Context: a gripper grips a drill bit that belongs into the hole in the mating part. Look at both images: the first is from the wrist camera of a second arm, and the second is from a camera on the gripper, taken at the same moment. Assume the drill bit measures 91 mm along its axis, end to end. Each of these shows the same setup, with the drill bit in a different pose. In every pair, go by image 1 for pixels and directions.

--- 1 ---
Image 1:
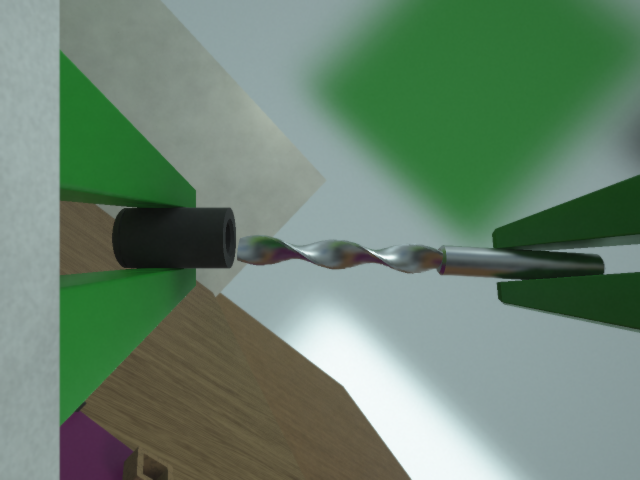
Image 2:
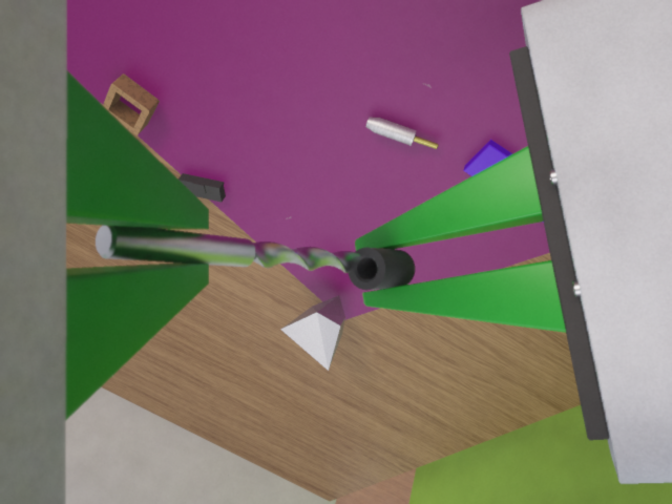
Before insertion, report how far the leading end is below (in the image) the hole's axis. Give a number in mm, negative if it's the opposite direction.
2.7
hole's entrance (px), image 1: (229, 237)

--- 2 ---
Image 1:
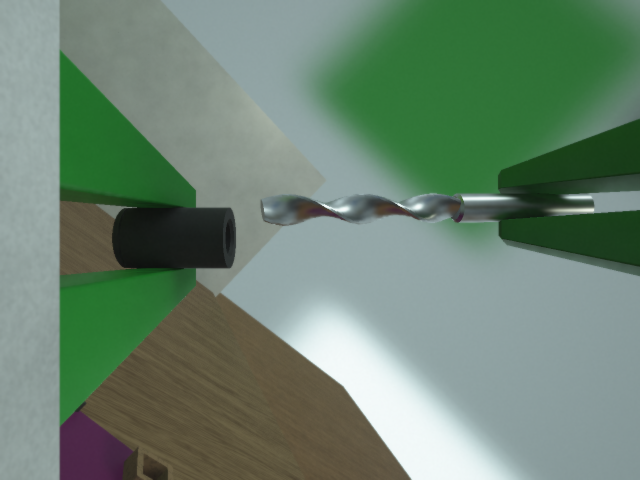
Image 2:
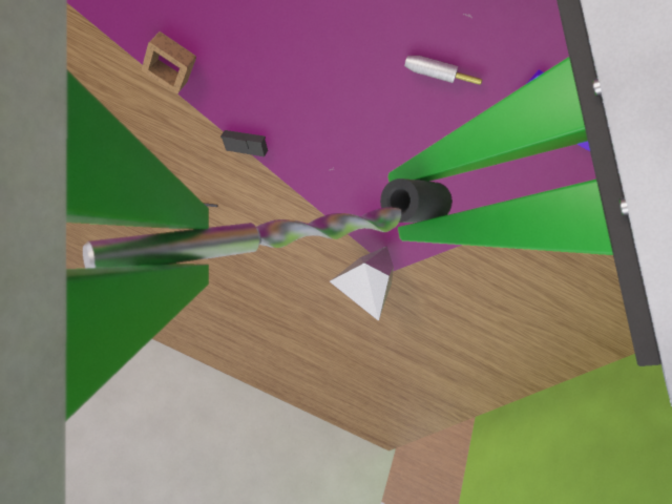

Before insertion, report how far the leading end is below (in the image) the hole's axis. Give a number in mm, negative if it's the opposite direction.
-6.6
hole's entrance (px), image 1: (229, 237)

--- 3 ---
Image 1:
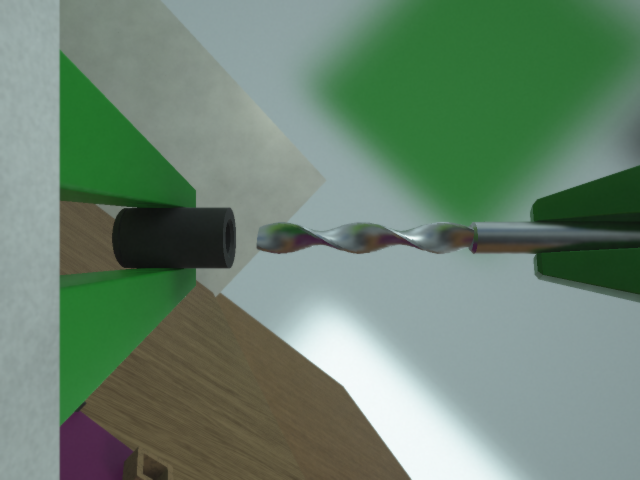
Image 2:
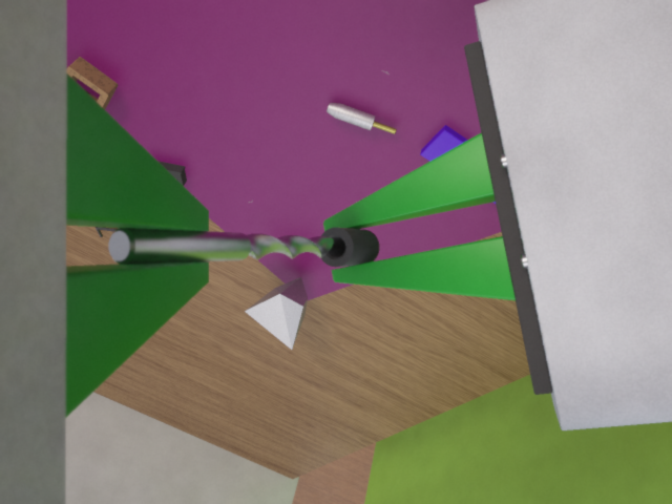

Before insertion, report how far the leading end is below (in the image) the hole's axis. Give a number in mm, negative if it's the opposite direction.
0.0
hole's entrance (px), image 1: (229, 237)

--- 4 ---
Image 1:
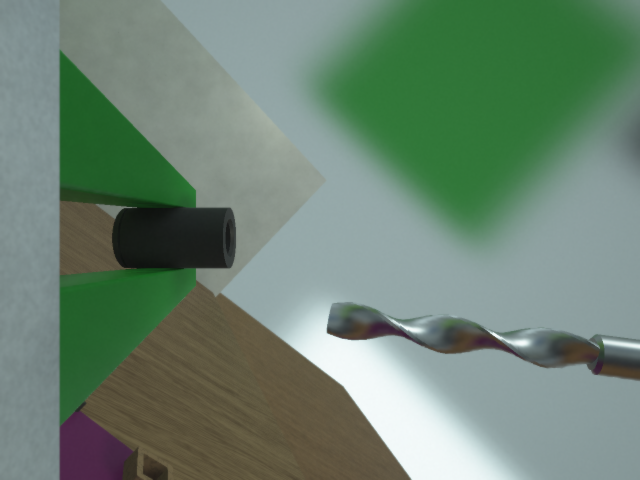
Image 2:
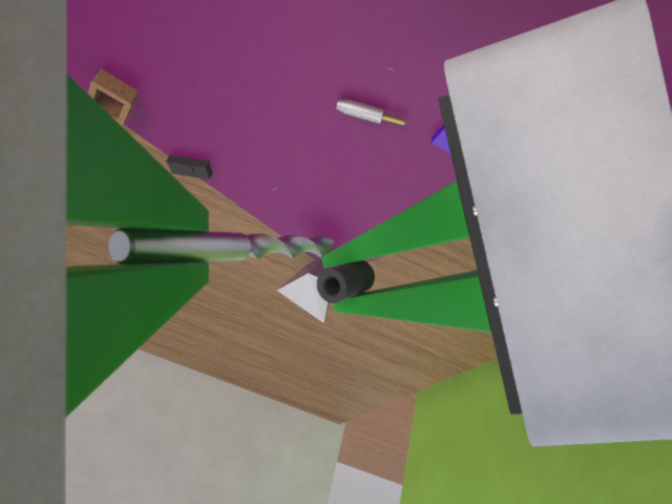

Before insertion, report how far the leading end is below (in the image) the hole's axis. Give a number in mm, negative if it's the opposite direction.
17.5
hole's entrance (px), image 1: (229, 237)

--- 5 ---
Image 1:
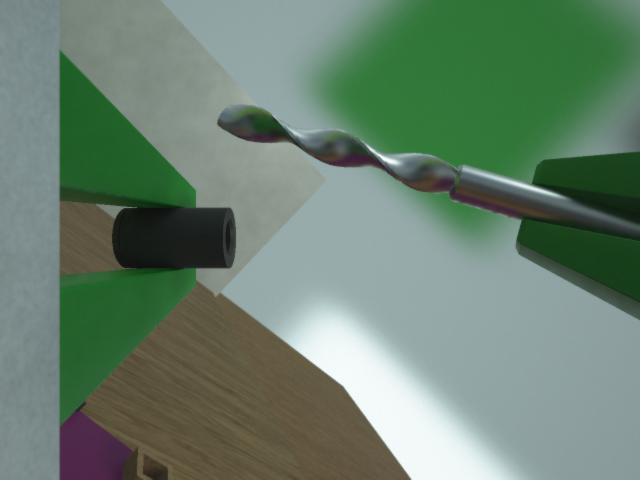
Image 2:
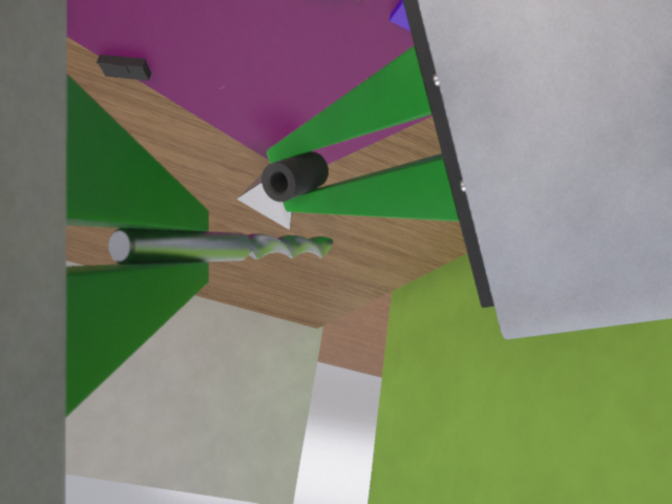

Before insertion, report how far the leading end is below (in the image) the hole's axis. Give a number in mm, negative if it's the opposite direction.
-27.6
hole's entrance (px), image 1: (229, 237)

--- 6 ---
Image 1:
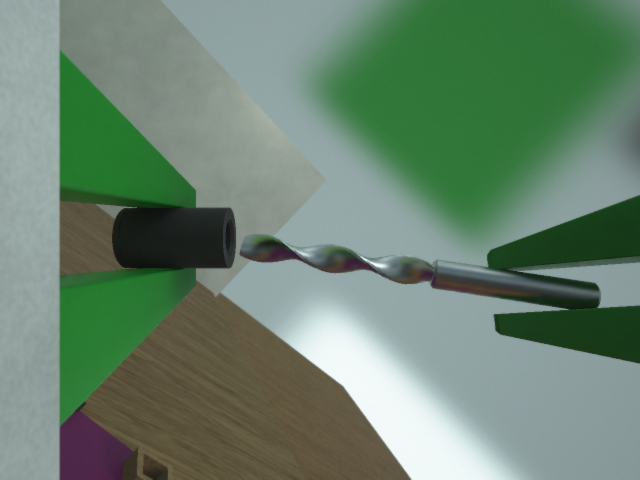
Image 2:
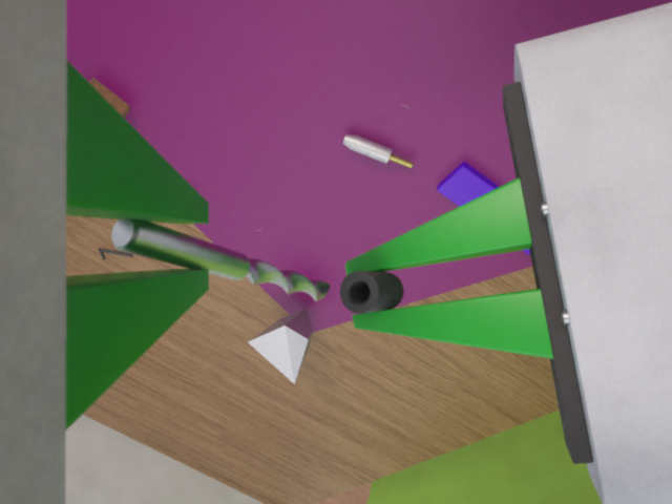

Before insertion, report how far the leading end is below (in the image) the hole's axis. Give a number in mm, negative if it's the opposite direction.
1.8
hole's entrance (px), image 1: (229, 237)
